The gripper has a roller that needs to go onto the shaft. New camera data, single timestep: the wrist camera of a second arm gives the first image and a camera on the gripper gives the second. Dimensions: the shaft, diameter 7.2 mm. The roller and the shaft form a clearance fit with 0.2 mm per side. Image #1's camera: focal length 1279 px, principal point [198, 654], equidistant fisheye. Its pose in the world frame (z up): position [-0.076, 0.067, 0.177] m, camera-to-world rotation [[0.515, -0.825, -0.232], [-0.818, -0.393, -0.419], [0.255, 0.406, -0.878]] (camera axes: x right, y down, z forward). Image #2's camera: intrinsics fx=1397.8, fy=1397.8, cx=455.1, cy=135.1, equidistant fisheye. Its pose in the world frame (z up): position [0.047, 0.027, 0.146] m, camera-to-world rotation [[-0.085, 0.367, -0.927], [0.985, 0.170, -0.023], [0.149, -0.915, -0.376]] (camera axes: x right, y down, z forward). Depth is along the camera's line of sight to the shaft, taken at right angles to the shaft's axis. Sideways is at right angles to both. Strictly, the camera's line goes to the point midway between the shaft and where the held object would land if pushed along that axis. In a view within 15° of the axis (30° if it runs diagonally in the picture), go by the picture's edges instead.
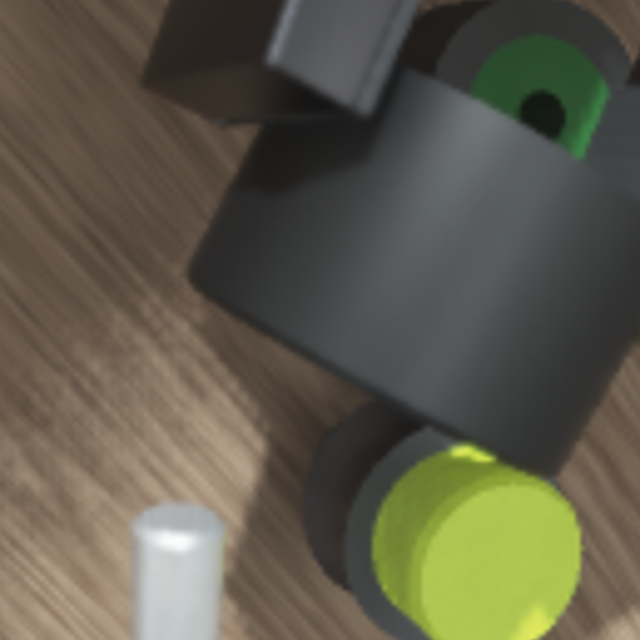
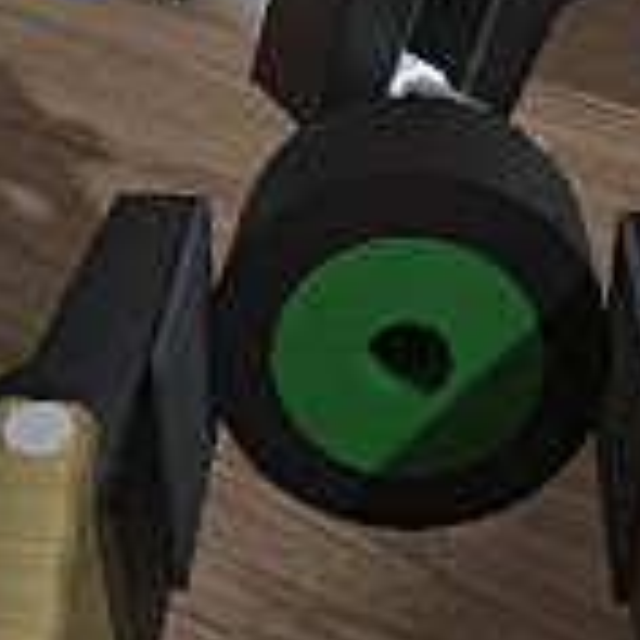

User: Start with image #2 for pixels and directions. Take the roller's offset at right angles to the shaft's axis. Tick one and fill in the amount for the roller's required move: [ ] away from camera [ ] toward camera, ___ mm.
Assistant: Away from camera, 10.9 mm
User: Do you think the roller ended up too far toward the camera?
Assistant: Yes
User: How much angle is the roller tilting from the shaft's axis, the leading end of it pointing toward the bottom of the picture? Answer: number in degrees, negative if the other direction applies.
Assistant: -17
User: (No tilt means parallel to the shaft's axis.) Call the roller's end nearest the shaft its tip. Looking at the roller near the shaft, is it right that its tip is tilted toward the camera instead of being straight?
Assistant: No
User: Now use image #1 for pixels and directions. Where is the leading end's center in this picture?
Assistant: [370, 375]
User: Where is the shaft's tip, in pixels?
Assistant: [178, 518]
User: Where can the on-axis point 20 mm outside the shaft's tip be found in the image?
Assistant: [186, 262]
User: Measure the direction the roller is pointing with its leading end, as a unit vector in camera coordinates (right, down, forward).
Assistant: [-0.45, 0.83, 0.32]
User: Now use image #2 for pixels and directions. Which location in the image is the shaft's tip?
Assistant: [522, 167]
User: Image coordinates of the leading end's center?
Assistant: [411, 259]
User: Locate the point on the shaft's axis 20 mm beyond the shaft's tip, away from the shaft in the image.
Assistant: [627, 231]
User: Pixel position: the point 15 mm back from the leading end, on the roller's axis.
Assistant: [409, 328]
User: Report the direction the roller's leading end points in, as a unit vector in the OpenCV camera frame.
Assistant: [-0.01, -0.32, 0.95]
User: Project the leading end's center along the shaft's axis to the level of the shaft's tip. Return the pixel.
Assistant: [373, 227]
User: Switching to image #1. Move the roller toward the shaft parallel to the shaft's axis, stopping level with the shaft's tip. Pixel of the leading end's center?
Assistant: [360, 476]
